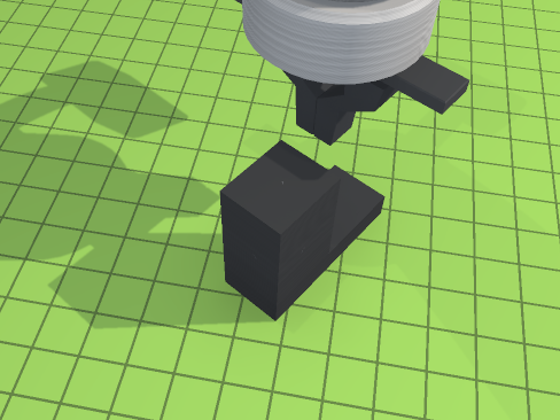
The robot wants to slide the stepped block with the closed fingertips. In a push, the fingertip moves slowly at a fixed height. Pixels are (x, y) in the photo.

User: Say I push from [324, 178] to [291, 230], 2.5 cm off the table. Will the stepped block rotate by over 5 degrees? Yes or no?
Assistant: No
